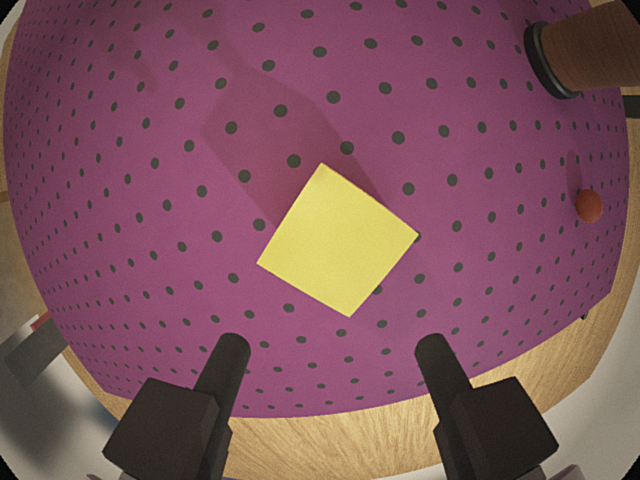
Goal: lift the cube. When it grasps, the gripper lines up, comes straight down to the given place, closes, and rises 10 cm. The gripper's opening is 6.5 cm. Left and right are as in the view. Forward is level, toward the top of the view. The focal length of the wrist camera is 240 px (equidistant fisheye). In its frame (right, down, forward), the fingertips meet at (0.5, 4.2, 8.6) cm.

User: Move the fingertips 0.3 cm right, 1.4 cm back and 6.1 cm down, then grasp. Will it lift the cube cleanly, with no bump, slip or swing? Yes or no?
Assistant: No
